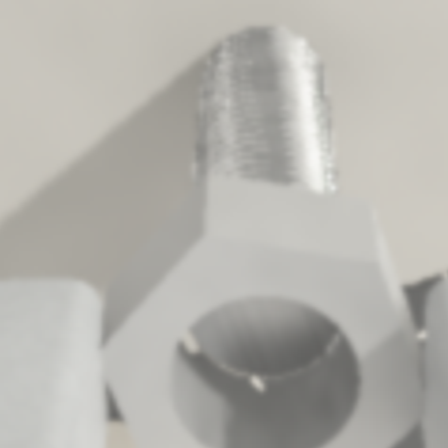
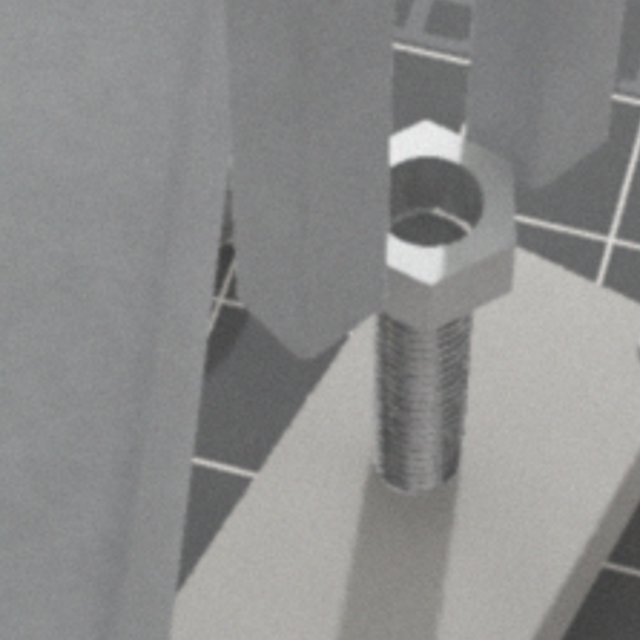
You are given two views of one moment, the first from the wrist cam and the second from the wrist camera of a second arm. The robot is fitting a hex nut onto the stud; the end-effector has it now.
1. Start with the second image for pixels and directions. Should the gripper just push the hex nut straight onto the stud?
Yes. It's lined up and straight, so guide it straight on.
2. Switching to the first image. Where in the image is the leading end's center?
(263, 310)
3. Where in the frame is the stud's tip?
(266, 308)
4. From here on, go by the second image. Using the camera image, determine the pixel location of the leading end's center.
(425, 252)
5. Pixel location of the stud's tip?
(426, 252)
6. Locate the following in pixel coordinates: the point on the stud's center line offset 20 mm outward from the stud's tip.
(431, 148)
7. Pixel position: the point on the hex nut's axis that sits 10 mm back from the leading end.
(428, 202)
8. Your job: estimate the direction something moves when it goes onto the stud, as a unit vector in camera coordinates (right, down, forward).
[-0.04, 0.62, 0.79]
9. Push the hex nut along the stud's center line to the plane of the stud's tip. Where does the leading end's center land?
(425, 253)
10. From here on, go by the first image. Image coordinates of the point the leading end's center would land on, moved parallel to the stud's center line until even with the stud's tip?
(263, 309)
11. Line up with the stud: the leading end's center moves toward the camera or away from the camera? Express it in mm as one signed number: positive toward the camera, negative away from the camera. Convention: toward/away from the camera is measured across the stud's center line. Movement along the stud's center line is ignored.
0.0
